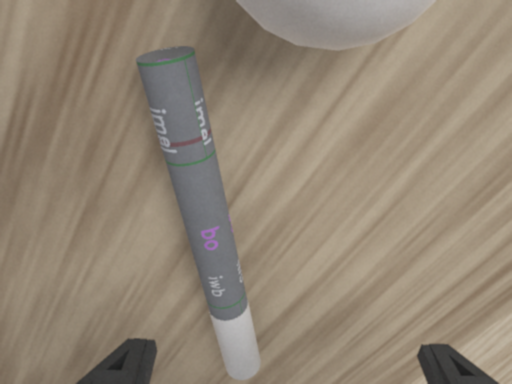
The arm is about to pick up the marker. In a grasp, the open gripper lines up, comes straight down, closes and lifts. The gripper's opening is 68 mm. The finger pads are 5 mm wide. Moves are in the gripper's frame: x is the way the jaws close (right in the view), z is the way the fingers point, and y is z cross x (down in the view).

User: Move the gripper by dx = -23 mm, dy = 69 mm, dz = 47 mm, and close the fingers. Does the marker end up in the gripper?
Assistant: Yes

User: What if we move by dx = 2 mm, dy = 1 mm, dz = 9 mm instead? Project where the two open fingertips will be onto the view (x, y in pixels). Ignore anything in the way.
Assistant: (173, 317) and (414, 321)
